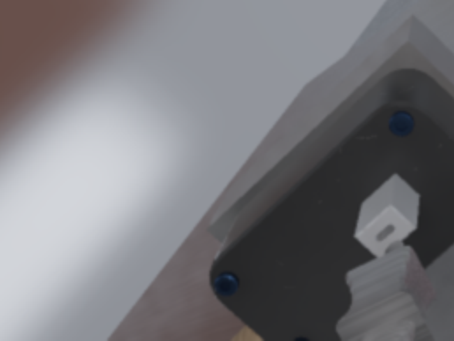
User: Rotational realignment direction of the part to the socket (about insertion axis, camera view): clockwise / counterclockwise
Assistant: counterclockwise

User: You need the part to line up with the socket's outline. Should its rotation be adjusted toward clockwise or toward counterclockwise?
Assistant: It should be adjusted toward counterclockwise.

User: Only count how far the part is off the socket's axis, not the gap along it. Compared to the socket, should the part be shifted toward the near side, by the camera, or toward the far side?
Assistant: Toward the near side, 2 mm.

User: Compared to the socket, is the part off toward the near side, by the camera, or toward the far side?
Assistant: Toward the far side, 2 mm.

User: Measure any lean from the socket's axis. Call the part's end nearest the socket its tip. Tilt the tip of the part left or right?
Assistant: Right

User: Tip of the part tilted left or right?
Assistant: Left

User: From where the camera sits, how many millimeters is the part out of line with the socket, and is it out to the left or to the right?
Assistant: 2 mm, to the right

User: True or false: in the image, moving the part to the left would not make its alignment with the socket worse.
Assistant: True

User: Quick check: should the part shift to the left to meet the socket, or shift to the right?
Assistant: It should shift to the left.

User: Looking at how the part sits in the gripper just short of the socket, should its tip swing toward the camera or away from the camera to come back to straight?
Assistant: Its tip should swing 4.0° toward the camera.

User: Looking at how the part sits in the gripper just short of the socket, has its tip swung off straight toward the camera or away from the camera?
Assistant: Its tip has swung 4.0° away from the camera.

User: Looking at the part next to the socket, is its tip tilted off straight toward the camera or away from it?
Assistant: Its tip is tilted off away from the camera.
